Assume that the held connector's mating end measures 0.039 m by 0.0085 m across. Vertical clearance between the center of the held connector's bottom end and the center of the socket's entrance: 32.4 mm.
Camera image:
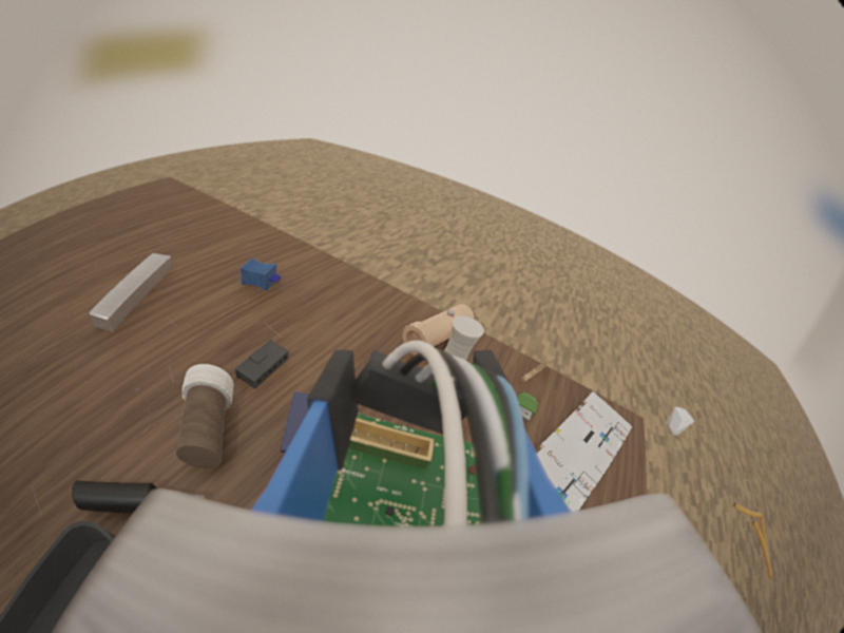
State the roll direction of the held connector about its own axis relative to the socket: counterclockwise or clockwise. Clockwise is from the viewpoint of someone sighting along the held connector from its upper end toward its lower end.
counterclockwise
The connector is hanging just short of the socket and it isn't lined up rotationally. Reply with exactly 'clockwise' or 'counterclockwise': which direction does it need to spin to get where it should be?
clockwise
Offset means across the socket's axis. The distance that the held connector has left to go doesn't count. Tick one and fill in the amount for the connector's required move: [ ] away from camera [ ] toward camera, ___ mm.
Away from camera, 8 mm
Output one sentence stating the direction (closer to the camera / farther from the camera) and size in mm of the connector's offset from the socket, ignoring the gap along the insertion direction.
The connector is 8 mm closer to the camera.
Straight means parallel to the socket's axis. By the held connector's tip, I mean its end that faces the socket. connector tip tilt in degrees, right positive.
-17
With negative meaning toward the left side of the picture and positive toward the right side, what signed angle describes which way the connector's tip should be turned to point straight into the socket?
+17°
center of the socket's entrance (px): (387, 437)
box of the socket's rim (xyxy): [343, 418, 430, 457]
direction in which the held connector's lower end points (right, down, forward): [-0.52, 0.68, 0.51]
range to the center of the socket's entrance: 15.3 cm
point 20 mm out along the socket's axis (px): (396, 412)
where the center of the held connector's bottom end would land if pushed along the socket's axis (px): (384, 453)
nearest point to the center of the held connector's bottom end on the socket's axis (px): (402, 393)
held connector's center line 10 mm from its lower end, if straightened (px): (405, 393)
